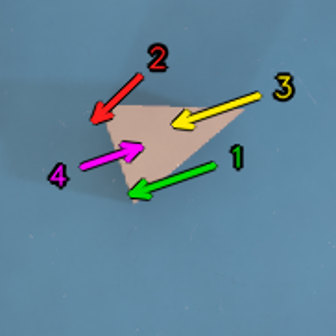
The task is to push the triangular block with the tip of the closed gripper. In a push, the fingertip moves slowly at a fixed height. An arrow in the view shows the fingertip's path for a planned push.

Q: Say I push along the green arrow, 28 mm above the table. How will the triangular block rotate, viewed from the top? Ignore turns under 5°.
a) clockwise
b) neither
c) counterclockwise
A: a

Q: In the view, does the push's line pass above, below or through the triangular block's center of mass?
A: Below it

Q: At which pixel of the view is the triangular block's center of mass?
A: [158, 142]

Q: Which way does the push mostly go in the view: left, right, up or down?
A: left

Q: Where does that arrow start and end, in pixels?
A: From [213, 165] to [132, 194]
